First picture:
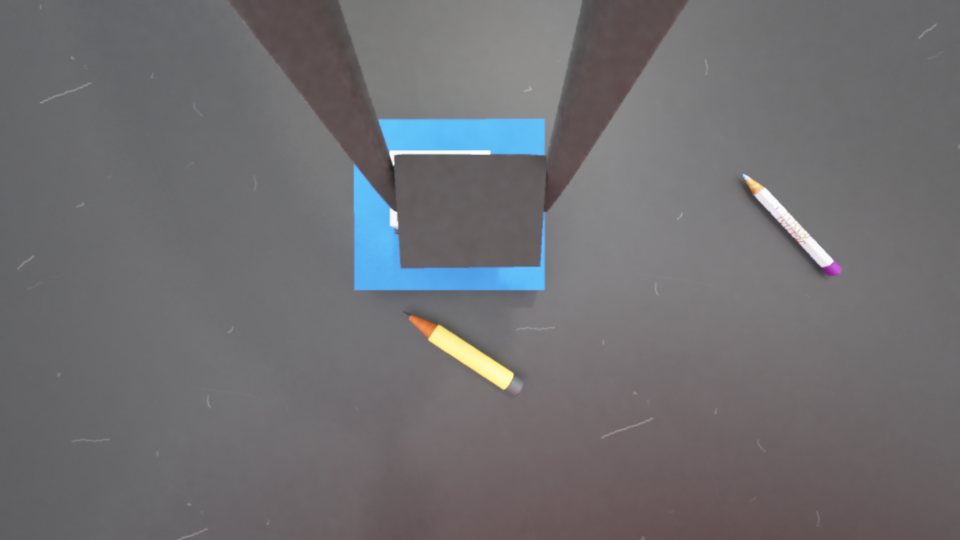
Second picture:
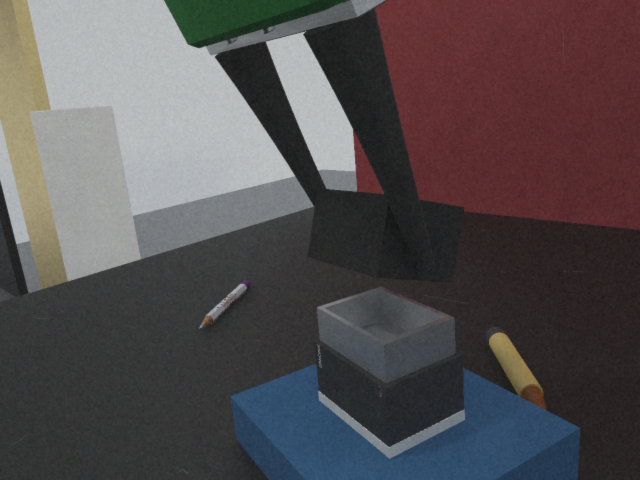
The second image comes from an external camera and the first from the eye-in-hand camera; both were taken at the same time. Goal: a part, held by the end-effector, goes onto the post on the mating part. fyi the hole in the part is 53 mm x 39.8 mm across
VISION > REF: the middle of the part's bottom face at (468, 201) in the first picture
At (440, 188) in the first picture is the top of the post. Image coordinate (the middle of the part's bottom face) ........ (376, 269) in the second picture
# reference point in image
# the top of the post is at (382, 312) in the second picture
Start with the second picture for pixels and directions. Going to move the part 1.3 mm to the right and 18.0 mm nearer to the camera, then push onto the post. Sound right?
No. Tilt the part's tail end 12° to the left and 14° nearer to the camera, pivoting on its lower end. Then make that move, and slide it straight on.
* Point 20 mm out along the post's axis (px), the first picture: (435, 179)
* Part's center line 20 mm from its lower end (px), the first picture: (469, 208)
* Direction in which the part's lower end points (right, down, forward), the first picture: [-0.06, -0.31, 0.95]
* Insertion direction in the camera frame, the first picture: [0.01, -0.01, 1.00]
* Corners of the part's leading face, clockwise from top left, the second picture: (307, 256), (376, 262), (452, 282), (377, 277)
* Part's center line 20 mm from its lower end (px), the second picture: (382, 227)
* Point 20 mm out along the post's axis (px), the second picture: (379, 270)
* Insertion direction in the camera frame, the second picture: [0.09, 0.96, 0.27]
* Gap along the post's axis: 14.5 mm
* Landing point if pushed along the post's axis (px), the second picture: (378, 297)
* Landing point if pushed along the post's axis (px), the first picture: (469, 206)
